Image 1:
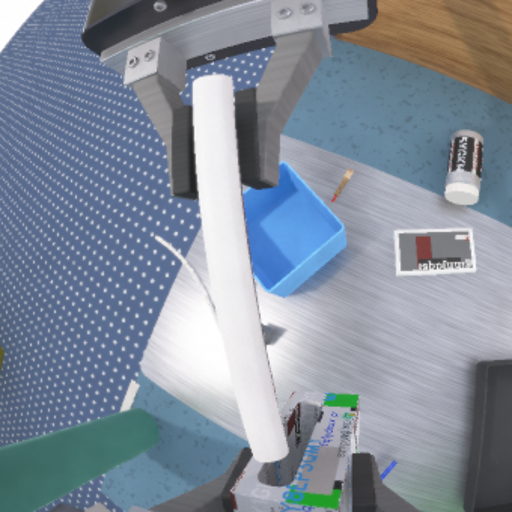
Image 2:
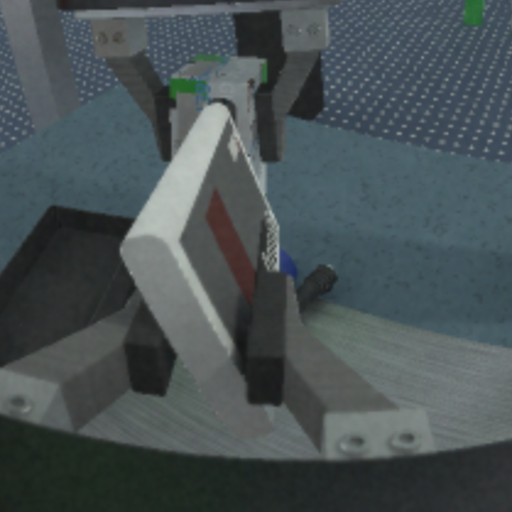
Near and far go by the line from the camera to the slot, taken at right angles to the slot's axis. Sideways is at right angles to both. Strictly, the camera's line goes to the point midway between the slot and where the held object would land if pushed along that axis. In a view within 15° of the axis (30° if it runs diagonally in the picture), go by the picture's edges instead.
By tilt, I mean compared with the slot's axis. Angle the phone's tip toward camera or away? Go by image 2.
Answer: toward
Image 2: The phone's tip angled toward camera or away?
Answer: away
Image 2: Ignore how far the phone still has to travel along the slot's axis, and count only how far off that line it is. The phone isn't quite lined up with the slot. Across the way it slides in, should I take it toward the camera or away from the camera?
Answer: away
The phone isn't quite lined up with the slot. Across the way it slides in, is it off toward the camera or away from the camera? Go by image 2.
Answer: toward
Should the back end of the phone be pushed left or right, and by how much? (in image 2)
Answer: Left, 4°
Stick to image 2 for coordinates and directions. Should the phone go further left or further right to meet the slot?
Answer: left
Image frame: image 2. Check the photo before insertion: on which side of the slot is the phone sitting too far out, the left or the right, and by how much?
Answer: The right, 8 mm
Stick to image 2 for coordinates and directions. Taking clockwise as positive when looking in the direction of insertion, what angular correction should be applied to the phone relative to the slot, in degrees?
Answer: 22°
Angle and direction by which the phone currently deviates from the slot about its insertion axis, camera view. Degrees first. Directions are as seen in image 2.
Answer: 22° counterclockwise
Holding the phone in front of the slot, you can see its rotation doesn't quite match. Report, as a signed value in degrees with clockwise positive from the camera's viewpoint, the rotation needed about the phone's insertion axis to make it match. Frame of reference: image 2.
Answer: +22 degrees
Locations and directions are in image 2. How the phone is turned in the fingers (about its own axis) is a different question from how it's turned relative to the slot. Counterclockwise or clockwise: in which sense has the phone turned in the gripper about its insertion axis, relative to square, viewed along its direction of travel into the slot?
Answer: Counterclockwise
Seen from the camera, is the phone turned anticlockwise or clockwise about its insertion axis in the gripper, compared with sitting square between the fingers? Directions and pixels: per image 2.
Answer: Anticlockwise
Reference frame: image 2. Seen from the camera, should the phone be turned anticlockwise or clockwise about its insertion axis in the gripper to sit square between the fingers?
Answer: Clockwise
